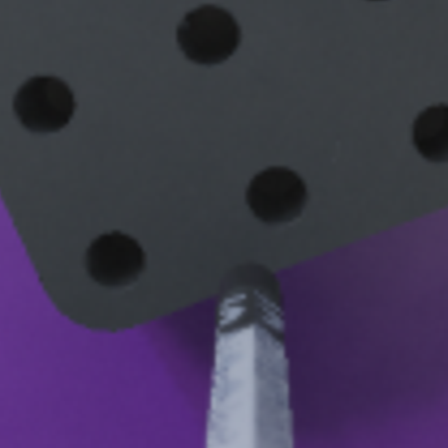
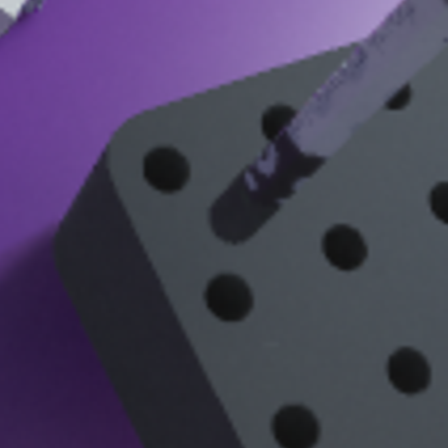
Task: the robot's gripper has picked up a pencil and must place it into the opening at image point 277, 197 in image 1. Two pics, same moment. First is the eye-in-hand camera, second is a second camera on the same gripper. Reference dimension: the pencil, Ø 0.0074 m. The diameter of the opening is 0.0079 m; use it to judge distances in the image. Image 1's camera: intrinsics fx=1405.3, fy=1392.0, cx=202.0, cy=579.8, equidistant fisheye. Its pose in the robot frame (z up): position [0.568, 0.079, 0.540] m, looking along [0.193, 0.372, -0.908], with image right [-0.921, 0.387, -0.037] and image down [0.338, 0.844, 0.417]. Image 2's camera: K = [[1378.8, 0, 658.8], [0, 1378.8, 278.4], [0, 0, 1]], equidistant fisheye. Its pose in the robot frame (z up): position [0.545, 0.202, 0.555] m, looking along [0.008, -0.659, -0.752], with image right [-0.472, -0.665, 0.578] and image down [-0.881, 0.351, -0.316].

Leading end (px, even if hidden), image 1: [249, 291]

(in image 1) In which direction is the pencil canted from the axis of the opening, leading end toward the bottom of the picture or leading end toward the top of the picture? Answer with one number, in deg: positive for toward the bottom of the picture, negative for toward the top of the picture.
0
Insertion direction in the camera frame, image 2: [-0.58, 0.32, 0.75]
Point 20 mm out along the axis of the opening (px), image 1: [280, 222]
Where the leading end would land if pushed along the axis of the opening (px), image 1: [250, 252]
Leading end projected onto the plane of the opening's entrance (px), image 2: [181, 275]

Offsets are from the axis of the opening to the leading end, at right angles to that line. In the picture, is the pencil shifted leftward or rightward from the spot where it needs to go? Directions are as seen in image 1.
It's shifted leftward.

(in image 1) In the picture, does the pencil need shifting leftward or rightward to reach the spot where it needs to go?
It needs shifting rightward.

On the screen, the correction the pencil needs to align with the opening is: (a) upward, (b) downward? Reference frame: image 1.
(a) upward

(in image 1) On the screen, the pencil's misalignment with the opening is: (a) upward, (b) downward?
(b) downward
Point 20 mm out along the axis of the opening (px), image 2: [271, 256]
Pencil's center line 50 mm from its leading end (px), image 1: [248, 413]
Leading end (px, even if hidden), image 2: [229, 222]
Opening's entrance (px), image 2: [228, 297]
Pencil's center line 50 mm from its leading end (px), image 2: [373, 72]
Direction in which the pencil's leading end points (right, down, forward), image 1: [0.03, -0.41, 0.91]

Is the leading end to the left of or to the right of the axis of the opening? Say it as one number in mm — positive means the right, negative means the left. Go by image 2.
-8

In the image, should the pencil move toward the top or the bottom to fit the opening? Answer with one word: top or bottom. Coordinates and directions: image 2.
bottom

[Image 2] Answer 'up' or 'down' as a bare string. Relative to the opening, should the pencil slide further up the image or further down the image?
down
